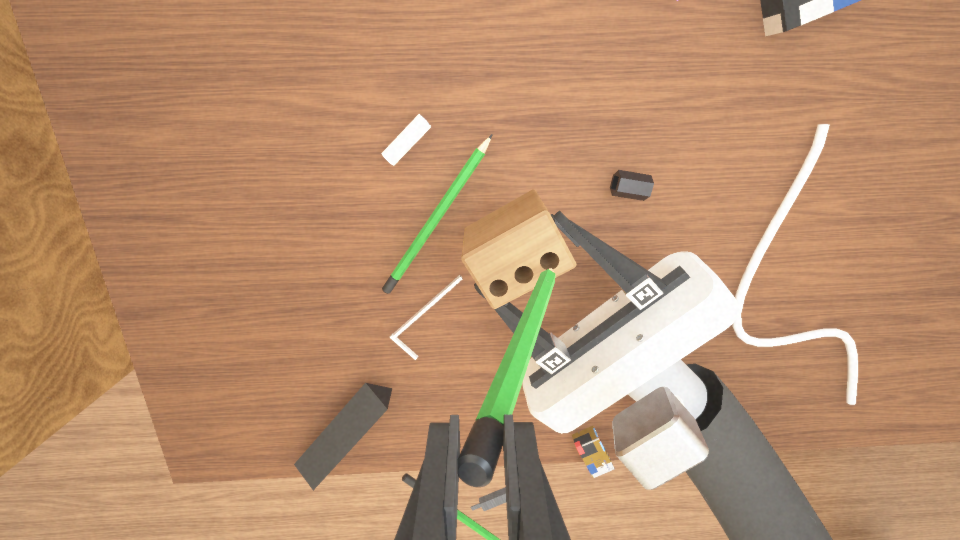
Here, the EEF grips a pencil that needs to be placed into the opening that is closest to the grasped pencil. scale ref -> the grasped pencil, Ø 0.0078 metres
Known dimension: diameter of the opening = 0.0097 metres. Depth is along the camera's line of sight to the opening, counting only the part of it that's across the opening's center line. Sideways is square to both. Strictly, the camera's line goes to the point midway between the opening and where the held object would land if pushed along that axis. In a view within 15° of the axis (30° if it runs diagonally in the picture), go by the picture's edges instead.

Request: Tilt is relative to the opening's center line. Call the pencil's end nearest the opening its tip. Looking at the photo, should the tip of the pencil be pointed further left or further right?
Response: It should be pointed further left.

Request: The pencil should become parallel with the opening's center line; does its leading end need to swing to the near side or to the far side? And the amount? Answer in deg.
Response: near side, 10°

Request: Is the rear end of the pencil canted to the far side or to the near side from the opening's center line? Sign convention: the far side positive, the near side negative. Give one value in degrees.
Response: -10

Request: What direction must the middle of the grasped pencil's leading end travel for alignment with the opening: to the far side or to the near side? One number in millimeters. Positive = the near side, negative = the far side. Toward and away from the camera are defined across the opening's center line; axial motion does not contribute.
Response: 2.5

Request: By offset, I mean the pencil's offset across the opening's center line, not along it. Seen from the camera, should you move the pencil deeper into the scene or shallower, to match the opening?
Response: Shallower

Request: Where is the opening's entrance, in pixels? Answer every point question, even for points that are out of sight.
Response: (549,261)

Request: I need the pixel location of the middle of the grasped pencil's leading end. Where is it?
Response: (551,268)

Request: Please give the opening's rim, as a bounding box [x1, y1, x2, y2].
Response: [539, 252, 559, 270]

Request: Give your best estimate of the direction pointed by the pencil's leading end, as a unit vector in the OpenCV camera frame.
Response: [0.26, -0.29, 0.92]

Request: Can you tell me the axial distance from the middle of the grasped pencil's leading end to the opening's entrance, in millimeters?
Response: 3.6 mm

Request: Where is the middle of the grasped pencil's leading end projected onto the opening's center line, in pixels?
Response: (550,263)

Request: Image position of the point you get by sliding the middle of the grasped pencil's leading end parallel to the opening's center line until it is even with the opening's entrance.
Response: (550,266)
